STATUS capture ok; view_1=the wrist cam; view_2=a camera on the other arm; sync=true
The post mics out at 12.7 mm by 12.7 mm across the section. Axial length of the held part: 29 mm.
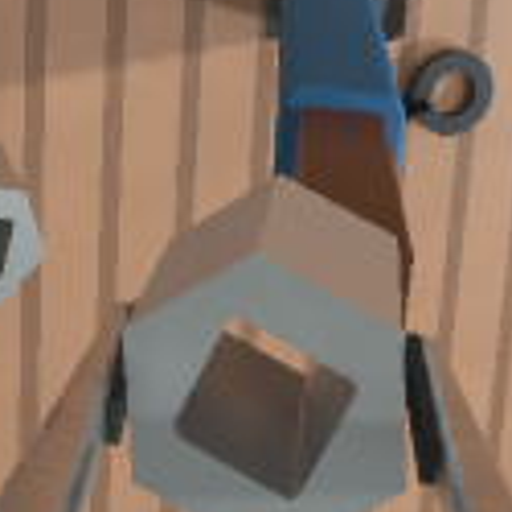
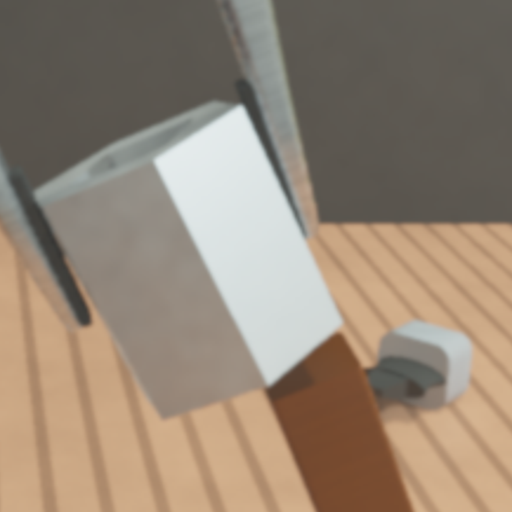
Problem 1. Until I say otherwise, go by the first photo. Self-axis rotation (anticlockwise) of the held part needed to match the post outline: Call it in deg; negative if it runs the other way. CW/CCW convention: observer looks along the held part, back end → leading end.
21.6

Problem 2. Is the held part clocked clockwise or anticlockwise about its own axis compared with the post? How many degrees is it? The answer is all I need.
clockwise, 21.6°

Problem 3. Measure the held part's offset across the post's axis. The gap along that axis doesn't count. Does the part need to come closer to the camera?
No.

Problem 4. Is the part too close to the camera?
Yes.

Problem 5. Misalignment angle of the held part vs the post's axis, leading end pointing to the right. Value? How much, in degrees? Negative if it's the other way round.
3.3

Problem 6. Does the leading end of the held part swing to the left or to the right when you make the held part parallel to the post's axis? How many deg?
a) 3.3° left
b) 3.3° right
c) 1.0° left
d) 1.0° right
a

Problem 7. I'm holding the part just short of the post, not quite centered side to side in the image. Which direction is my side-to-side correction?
Rightward.

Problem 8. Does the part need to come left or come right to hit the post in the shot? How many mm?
Right, 7.6 mm

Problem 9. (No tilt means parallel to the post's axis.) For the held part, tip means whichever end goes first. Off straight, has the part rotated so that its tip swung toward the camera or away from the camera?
Away from the camera

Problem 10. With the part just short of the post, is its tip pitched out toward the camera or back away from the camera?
Back away from the camera
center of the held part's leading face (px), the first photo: [285, 300]
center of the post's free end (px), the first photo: [352, 293]
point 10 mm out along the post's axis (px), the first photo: [356, 335]
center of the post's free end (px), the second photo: [306, 365]
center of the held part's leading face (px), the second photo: [240, 360]
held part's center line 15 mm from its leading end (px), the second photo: [186, 256]
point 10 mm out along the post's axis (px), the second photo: [280, 298]
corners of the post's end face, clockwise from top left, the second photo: [253, 365], [341, 330], [363, 365], [269, 403]
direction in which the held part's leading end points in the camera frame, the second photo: [0.39, 0.81, 0.45]
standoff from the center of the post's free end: 4.1 mm
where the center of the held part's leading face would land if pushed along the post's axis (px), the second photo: [251, 387]
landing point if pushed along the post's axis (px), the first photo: [285, 284]

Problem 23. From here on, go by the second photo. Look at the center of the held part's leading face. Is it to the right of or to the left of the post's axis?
left

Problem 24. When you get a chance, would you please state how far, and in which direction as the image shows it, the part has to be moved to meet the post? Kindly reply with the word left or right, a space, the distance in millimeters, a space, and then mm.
right 7.7 mm

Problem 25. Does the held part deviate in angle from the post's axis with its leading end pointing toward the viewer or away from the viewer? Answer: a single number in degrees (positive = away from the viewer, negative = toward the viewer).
-6.3

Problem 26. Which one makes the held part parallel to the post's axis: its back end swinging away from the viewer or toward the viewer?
toward
